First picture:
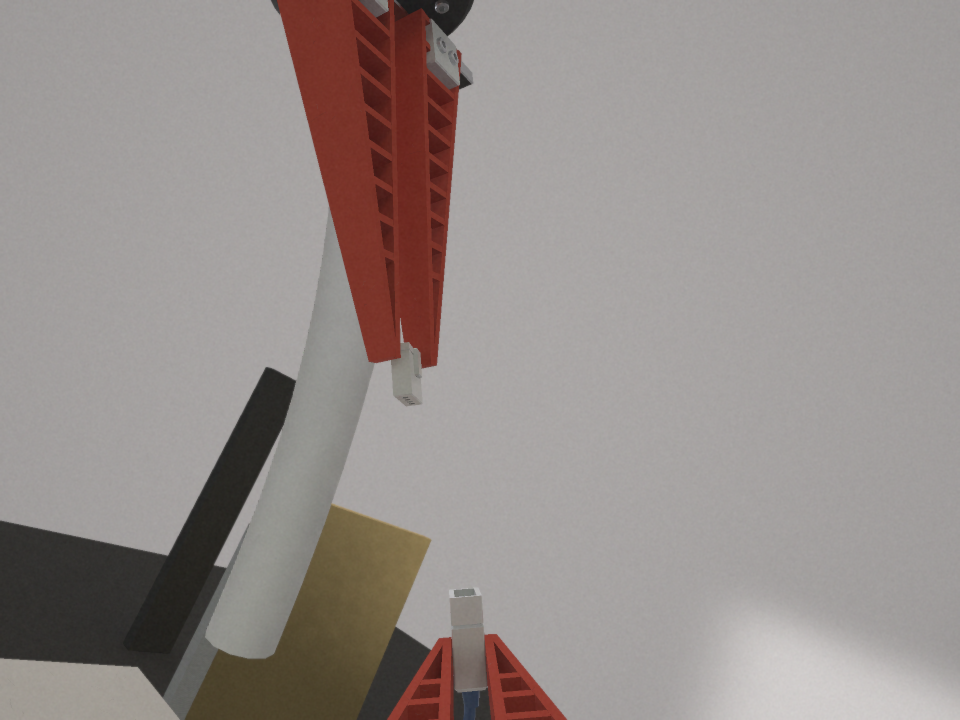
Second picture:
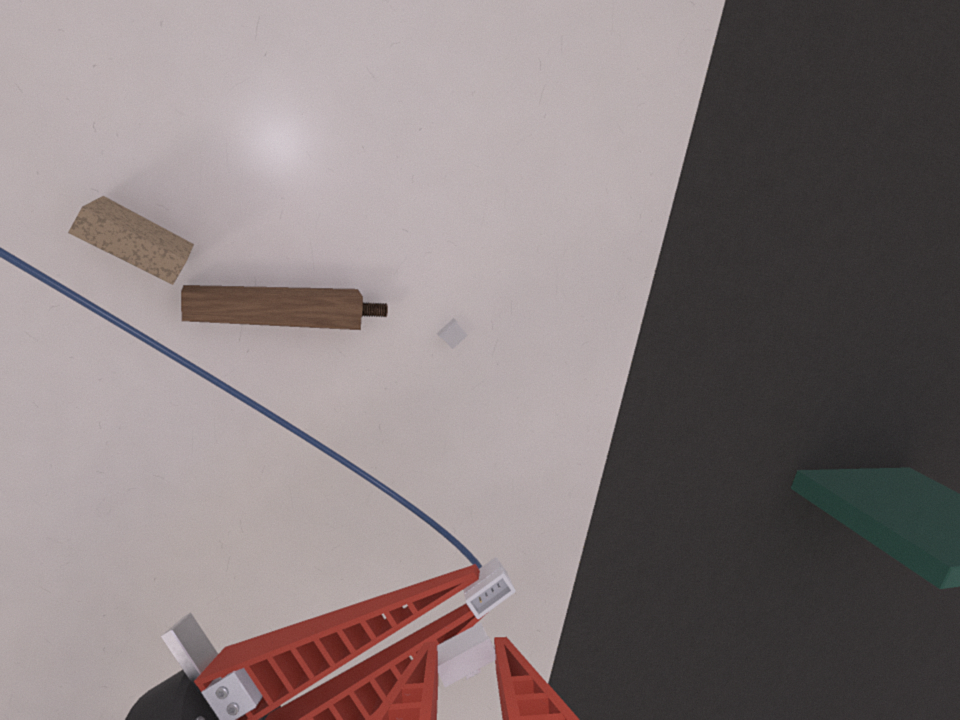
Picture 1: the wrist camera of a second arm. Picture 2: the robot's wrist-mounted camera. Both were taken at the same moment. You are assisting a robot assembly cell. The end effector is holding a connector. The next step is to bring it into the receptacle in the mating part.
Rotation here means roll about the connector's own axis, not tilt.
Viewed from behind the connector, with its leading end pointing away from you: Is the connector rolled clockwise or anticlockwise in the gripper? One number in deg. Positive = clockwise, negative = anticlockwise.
-22

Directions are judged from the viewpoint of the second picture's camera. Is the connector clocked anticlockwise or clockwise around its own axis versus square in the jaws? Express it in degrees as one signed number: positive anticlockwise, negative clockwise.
22

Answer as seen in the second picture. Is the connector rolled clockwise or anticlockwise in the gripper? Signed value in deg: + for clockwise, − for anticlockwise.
-22
